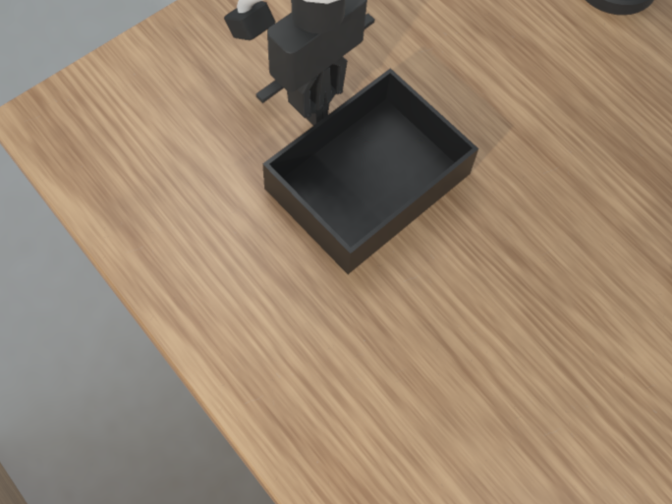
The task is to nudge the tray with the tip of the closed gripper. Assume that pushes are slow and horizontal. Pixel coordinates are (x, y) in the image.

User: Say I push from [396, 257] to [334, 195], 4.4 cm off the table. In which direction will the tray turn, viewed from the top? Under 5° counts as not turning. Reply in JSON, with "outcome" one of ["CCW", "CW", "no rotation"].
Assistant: {"outcome": "CW"}
